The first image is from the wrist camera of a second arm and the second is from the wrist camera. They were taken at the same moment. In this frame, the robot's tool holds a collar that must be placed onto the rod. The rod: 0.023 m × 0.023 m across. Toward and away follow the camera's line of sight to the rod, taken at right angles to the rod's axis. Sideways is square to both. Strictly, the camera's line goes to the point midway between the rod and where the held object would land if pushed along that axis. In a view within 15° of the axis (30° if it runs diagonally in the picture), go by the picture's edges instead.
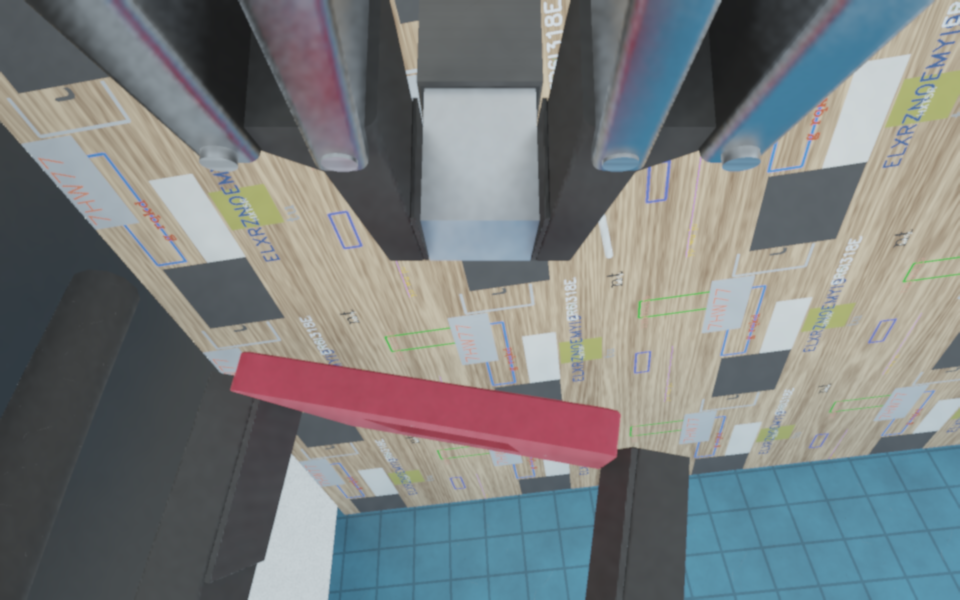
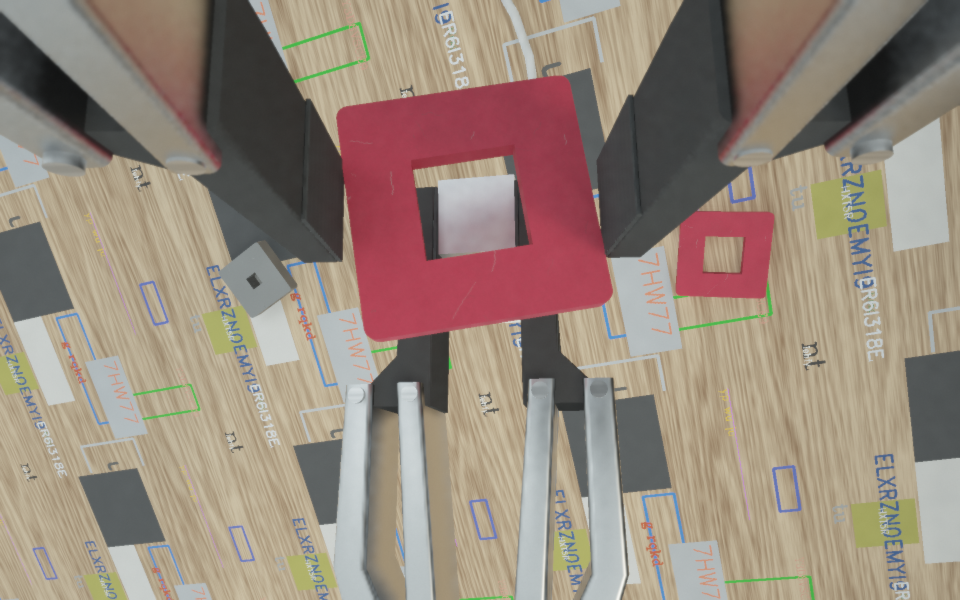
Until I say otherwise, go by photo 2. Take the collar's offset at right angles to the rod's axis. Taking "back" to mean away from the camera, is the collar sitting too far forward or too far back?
too far forward
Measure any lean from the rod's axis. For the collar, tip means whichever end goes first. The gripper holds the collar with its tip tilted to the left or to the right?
The tip is tilted to the left.
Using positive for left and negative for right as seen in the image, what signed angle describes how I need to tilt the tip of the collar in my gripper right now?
-9°
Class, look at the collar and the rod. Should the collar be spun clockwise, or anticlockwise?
clockwise
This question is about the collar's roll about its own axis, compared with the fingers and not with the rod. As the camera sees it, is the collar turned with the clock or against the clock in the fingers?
against
